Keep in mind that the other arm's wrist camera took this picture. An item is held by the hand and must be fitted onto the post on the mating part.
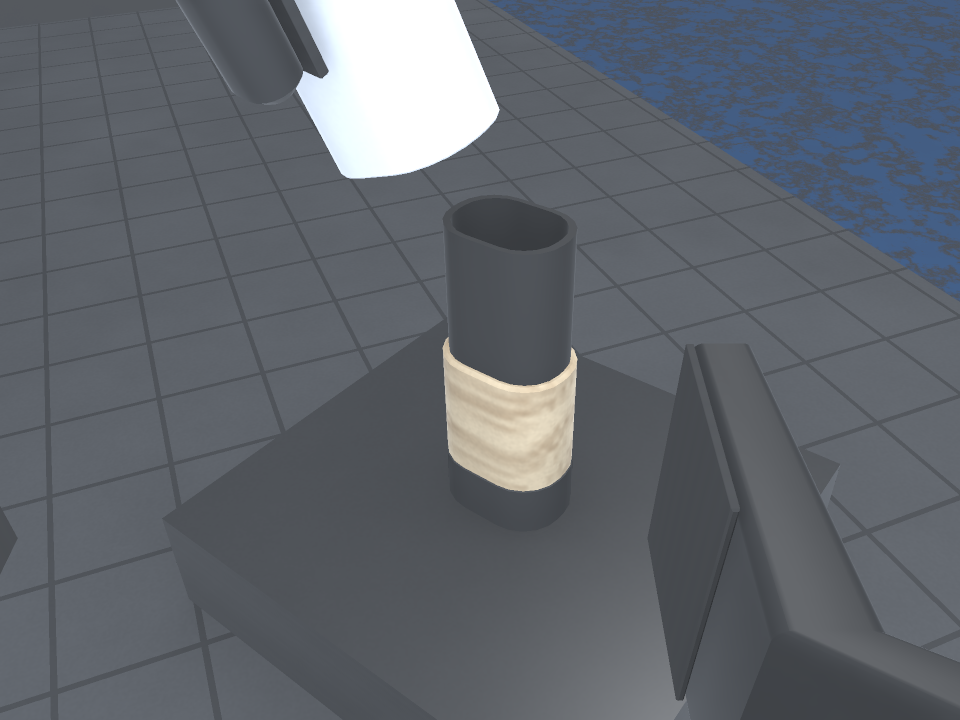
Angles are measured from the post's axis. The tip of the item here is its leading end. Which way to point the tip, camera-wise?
Away from the camera.
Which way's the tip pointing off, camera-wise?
Toward the camera.
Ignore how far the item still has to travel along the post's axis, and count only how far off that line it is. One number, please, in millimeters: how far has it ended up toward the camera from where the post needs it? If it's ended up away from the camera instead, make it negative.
-6 mm
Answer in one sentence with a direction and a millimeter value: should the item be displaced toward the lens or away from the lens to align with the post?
It should be displaced 6 mm toward the lens.
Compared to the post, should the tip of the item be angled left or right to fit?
Left.
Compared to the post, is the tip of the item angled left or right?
Right.
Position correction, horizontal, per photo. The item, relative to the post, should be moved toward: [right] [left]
Right
